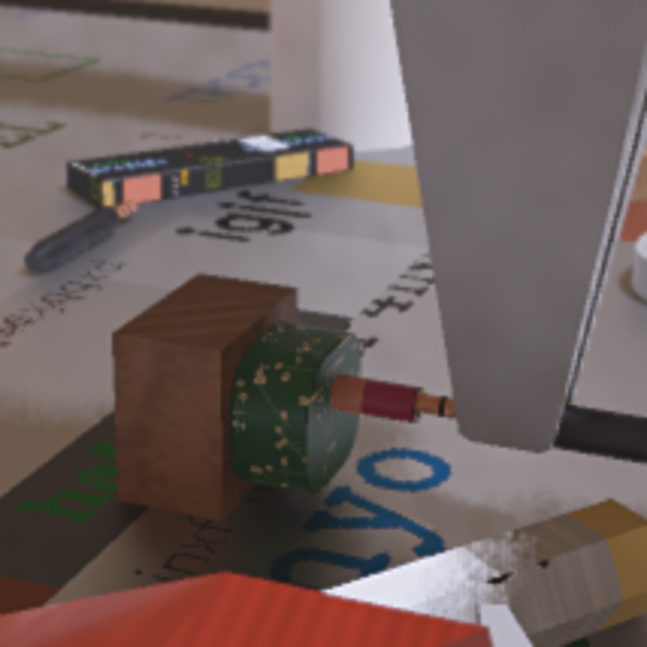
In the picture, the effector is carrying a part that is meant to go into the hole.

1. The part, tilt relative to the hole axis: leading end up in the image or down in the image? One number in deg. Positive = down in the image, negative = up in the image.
0.0

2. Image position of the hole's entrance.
(419, 405)

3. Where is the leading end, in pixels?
(417, 402)

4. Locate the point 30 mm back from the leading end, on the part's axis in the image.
(592, 431)

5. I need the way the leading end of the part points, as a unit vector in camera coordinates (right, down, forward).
[-0.95, -0.15, 0.29]

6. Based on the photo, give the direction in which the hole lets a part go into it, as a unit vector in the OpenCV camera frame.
[-0.95, -0.15, 0.29]

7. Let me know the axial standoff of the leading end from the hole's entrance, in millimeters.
0.2 mm

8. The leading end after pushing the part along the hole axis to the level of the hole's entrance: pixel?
(416, 402)

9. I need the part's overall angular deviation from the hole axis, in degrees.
0.0°
